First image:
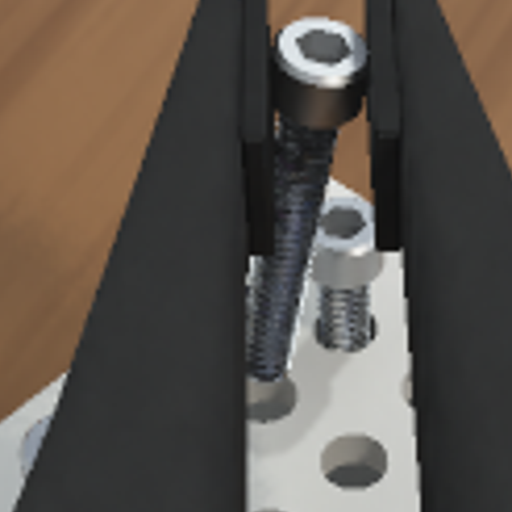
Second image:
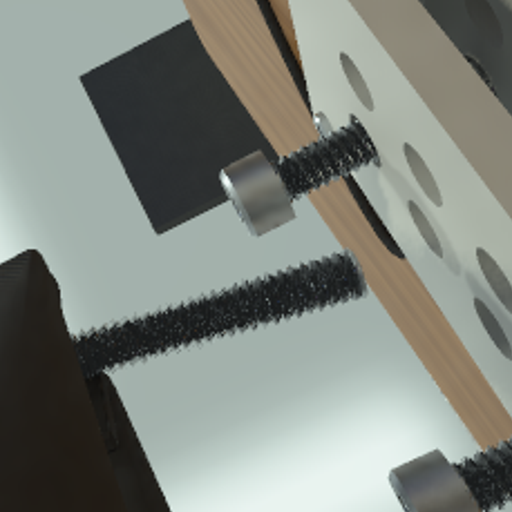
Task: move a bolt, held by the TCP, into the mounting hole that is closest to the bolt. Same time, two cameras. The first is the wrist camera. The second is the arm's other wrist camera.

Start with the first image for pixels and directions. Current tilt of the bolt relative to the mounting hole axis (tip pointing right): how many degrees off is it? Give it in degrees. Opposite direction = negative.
-10
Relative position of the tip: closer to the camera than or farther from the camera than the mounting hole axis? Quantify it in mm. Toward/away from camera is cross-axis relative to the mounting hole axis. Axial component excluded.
Closer, 3.1 mm
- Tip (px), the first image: [262, 364]
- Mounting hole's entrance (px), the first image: [264, 396]
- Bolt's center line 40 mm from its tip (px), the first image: [317, 79]
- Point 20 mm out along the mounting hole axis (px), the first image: [256, 272]
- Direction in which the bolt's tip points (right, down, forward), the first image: [-0.14, 0.73, 0.66]
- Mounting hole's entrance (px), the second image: [424, 228]
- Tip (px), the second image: [357, 272]
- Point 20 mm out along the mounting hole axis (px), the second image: [263, 306]
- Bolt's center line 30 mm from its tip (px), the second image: [98, 350]
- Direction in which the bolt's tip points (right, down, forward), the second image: [0.95, -0.30, -0.08]
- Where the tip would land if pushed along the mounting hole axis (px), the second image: [435, 235]
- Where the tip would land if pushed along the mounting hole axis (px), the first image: [266, 418]
